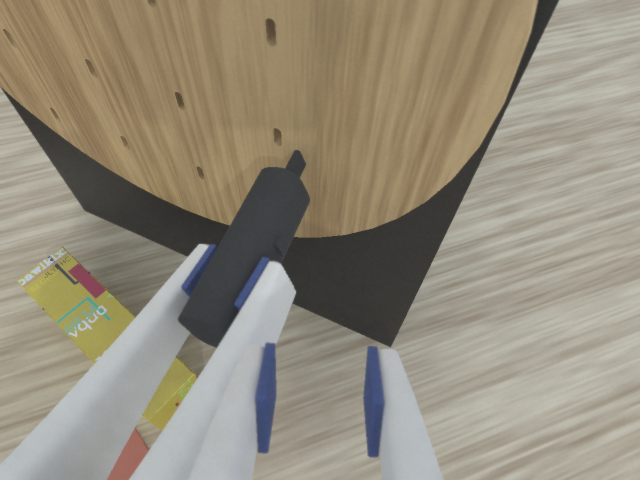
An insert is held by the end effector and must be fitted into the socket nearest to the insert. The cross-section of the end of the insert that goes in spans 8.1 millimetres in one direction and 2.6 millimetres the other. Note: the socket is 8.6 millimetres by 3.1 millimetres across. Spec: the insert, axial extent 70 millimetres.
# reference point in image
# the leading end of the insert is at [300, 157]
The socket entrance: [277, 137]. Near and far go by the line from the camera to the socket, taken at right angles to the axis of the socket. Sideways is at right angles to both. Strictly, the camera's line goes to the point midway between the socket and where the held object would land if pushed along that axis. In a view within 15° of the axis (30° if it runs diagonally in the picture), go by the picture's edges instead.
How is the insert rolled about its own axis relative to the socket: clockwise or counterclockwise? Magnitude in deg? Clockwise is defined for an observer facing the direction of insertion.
counterclockwise, 21.5 degrees
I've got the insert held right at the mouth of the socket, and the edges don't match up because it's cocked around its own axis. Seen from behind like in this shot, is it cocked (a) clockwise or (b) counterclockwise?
b
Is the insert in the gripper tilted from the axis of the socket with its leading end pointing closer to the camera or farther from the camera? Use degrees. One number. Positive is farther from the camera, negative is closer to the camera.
2.3
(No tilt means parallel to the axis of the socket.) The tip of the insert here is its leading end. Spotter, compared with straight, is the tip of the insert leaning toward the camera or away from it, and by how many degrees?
Away from the camera, 2.3°
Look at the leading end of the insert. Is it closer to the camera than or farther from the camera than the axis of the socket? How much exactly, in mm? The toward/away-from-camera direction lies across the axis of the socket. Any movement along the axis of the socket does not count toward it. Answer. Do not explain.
farther, 1.8 mm
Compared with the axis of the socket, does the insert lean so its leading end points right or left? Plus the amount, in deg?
left, 4.4 degrees
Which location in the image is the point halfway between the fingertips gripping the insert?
[248, 265]
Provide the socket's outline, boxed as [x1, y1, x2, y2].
[273, 128, 281, 146]
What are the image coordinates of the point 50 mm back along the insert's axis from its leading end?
[240, 274]
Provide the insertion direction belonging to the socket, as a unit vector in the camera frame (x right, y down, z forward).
[0.42, -0.76, 0.50]
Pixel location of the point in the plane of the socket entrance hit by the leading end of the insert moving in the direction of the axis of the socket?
[300, 157]
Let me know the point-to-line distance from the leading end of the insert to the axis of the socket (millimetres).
10.7 mm
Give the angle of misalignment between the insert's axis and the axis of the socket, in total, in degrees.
4.9 degrees
